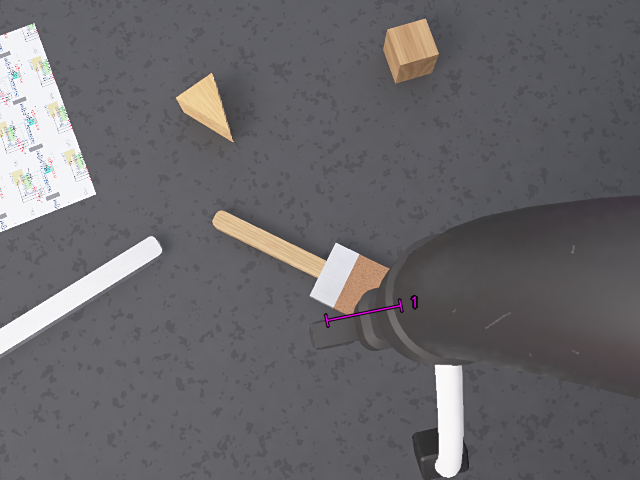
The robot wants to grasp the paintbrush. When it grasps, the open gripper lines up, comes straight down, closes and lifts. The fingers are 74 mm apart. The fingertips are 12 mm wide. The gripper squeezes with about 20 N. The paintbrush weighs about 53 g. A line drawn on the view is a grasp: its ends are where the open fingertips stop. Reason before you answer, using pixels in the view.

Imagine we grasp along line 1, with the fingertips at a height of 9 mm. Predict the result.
Open fingertips: [326, 320] and [400, 305]
Way in: clear.
The fingers overlap it by 3 mm from their tips.
They meet a corner or a slope.
That's too steep for friction to hold.
Answer: It slips out as the fingers close.
